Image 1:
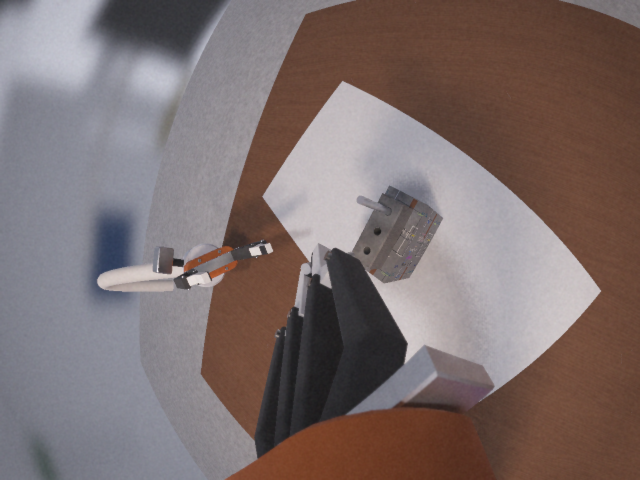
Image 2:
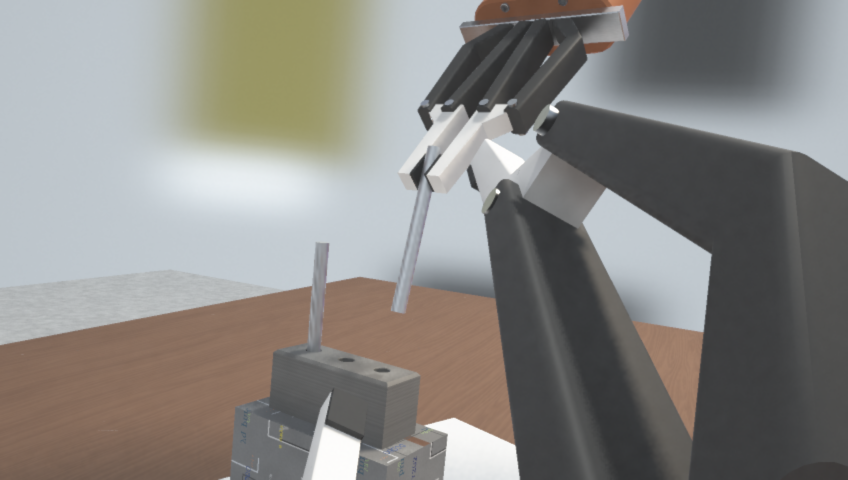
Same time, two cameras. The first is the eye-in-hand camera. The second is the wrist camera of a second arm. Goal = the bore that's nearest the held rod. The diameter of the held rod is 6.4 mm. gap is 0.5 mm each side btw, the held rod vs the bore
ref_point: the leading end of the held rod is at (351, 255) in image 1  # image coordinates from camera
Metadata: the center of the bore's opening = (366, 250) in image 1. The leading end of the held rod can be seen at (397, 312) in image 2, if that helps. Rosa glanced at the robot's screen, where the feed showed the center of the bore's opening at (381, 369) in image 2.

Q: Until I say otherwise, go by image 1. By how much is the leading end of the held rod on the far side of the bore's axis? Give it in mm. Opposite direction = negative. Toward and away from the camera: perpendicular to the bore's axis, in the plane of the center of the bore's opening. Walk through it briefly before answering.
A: Image 1: leading end at (351, 255), bore at (366, 250)
Image 2: leading end at (397, 312), bore at (381, 369)
Let g be the gap along the axis, d the offset away from image 1's camera, and s the offset downward in image 1
s ≈ 4.8 mm
In image 1 it looks 12.4 mm out along the axis: 0.45 g + 0.89 d - 0.02 s = 12.4
In image 2 it looks 25.0 mm out along the axis: 0.96 g - 0.28 d - 0.03 s = 25.0
Solving: g = 26.4 mm, d = 0.7 mm
Answer: 0.7
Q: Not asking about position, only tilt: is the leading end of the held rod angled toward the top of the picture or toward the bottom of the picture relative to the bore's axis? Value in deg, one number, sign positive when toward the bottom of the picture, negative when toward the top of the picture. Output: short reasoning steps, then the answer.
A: Leading end at (351, 255)
50 mm back along its center line: (324, 263)
If it were straight, that would be at (312, 254)
The difference has a component of 8.4 px toward the bottom of the picture
At about 1.53 px/mm, that's 8.4 / 1.53 = 5.5 mm
Its back end leans asin(5.5 / 50) = 6° that way, so its leading end points toward the top of the picture
Answer: -6
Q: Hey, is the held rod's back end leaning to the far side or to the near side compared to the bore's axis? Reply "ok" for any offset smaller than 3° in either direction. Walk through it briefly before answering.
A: Leading end at (351, 255)
50 mm back along its center line: (324, 263)
If it were straight, that would be at (312, 254)
The difference has a component of 11.1 px to the near side
At about 1.22 px/mm, that's 11.1 / 1.22 = 9.1 mm
Its back end leans asin(9.1 / 50) = 10° that way, so its leading end points to the far side
Answer: Near side
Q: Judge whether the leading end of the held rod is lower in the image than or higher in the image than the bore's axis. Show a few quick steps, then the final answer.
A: Leading end at (351, 255), bore at (366, 250)
Gap along the axis ≈ 26.4 mm
Pushed straight in, it lands at (365, 255)
Its miss has a component of 5.3 px toward the bottom of the picture
Scale that way ≈ 1.1 px/mm
Offset = 5.3 / 1.1 = 4.8 mm
Answer: Lower
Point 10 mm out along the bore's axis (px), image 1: (361, 250)
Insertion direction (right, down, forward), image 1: [0.61, 0.07, 0.79]
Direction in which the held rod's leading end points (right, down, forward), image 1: [0.45, -0.05, 0.89]
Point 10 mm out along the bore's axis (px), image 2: (383, 347)
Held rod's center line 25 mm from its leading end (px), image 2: (410, 255)
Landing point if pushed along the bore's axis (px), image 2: (392, 371)
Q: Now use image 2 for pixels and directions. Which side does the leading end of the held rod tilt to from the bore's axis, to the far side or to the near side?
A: Near side
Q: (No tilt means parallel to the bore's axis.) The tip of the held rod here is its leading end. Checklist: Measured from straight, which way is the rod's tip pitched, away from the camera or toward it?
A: The tip is pitched 10° toward the camera.
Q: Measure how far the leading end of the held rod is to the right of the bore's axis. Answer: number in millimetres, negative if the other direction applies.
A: 4.7
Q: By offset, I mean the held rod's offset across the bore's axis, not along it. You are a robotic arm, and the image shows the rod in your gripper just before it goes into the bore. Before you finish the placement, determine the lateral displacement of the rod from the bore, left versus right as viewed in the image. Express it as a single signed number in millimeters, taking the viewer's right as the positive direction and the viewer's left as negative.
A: +4.7 mm
